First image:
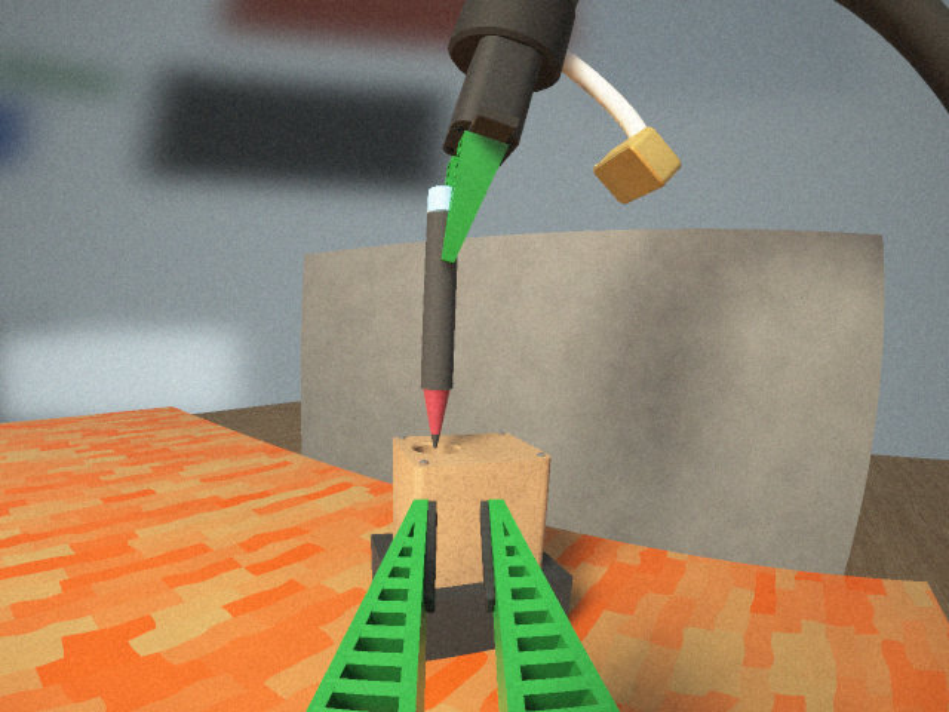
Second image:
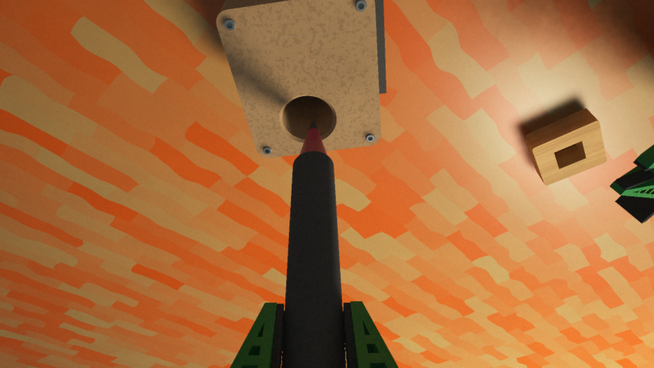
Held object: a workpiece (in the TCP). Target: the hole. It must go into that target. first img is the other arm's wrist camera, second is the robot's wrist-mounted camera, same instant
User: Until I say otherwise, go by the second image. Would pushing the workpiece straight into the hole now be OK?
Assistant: Yes. It's lined up and straight, so guide it straight in.
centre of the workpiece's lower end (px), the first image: [435, 448]
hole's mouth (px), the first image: [436, 447]
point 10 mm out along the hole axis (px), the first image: [436, 430]
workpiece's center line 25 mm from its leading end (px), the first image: [436, 402]
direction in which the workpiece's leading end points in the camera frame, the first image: [-0.04, 1.00, 0.07]
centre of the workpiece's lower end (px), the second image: [313, 122]
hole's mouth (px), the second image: [307, 120]
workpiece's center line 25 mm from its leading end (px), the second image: [313, 155]
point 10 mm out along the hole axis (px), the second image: [307, 132]
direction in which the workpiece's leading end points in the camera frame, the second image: [-0.03, -0.68, 0.73]
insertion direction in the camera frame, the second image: [-0.03, -0.68, 0.73]
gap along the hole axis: 0 mm
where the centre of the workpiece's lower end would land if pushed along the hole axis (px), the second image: [313, 121]
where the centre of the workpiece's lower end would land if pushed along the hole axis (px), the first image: [435, 449]
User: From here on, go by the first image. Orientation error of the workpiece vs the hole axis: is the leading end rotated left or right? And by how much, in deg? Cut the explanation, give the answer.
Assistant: 0.0 degrees
